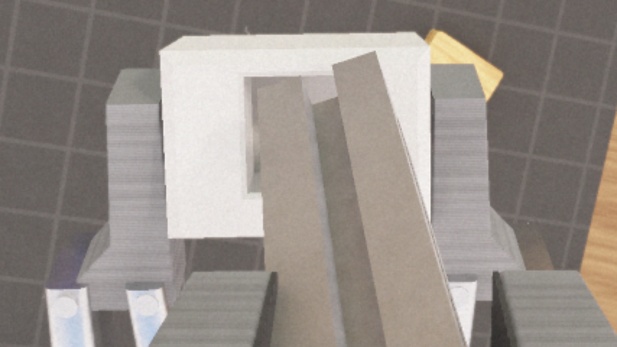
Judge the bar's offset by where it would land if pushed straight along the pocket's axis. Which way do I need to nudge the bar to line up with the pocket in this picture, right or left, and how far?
Left, 5 mm

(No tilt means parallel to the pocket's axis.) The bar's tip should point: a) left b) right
b

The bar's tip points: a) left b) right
a

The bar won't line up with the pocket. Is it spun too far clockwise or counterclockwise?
It's spun 18° too far counterclockwise.

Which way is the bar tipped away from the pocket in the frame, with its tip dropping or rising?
rising

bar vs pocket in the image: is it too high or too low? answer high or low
high

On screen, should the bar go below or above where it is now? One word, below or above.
below
